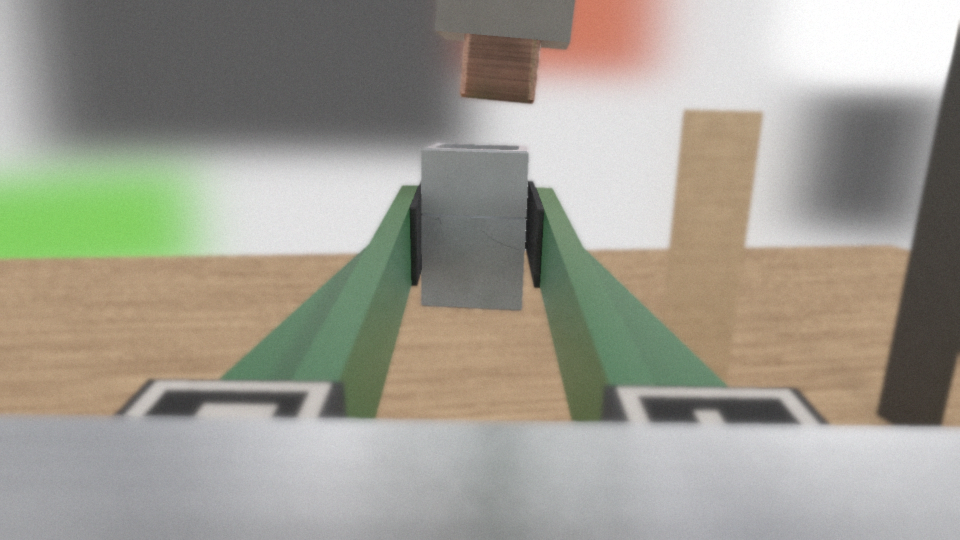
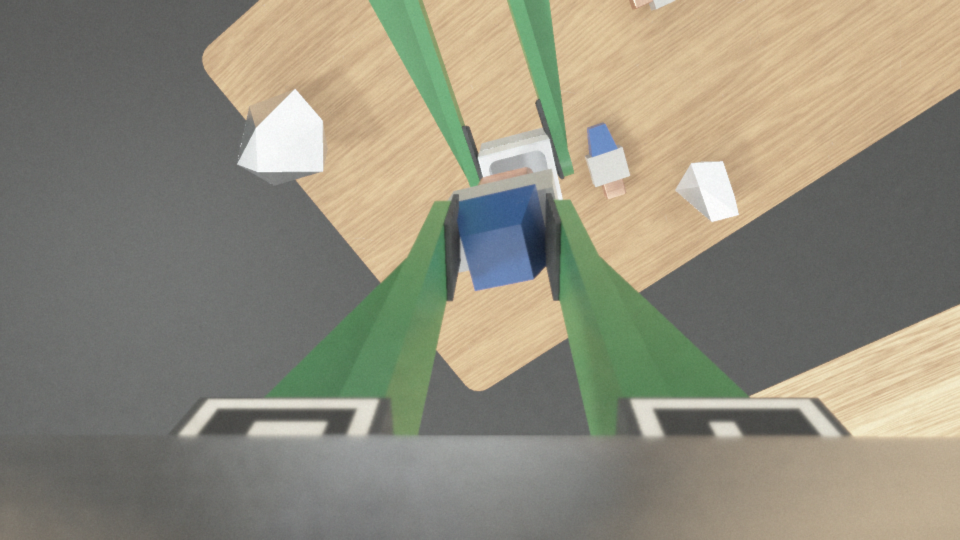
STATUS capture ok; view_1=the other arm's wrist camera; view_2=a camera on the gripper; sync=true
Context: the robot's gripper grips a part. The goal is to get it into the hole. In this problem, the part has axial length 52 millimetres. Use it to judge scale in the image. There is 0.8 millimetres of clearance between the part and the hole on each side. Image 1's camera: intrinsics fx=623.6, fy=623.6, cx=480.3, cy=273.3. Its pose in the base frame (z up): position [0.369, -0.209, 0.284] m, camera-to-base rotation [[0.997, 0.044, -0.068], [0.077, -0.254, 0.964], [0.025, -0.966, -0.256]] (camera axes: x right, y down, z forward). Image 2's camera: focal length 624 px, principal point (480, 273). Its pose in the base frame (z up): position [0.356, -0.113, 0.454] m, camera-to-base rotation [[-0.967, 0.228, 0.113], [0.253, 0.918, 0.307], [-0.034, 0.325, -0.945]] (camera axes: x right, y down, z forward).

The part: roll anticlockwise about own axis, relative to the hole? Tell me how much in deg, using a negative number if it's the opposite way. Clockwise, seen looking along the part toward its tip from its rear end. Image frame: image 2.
-1
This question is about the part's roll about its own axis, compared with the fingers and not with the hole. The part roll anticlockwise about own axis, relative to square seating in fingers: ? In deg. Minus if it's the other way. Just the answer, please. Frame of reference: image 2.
13
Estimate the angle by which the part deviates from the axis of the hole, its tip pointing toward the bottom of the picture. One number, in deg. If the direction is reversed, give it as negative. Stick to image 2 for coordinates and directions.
-1
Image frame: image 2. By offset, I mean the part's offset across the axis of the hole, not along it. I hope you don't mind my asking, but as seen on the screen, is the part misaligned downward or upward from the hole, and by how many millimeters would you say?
Downward, 2.1 mm
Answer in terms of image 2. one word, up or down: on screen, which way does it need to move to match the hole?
up
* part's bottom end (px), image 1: (498, 101)
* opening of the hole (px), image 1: (479, 146)
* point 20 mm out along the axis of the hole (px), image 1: (481, 43)
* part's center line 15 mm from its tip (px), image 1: (505, 22)
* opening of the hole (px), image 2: (521, 183)
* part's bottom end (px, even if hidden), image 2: (511, 197)
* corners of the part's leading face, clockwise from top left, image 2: (480, 178), (530, 166), (541, 216), (492, 227)
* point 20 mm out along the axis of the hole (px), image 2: (524, 198)
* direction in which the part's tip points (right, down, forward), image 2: [0.10, -0.34, 0.93]
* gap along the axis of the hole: 9.1 mm
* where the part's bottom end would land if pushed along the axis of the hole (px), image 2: (510, 190)
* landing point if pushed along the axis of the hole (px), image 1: (496, 146)
